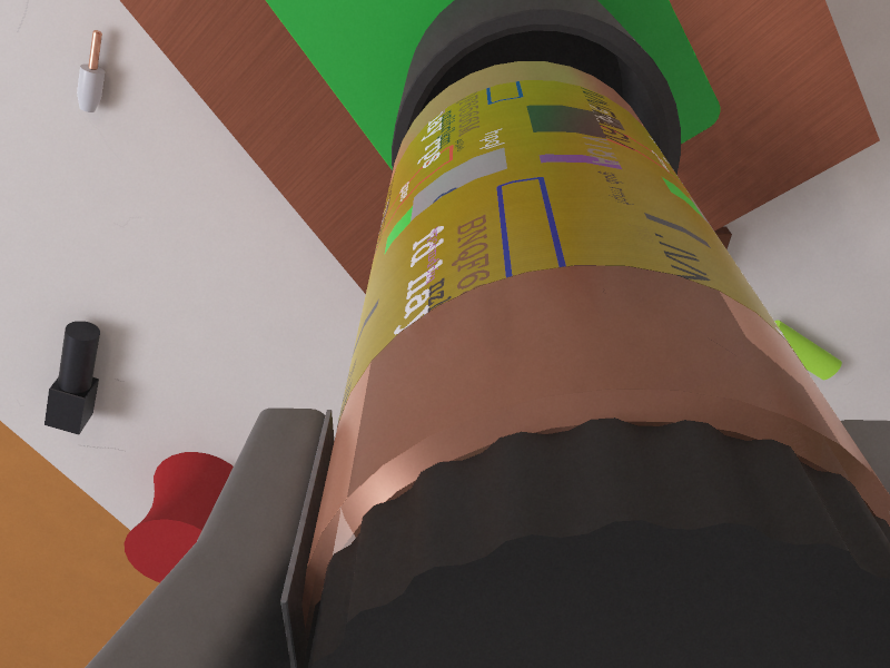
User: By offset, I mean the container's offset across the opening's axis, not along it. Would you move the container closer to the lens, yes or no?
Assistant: No
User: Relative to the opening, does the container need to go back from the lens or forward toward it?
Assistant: Back from the lens, 5 mm.
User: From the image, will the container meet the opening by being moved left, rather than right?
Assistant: No
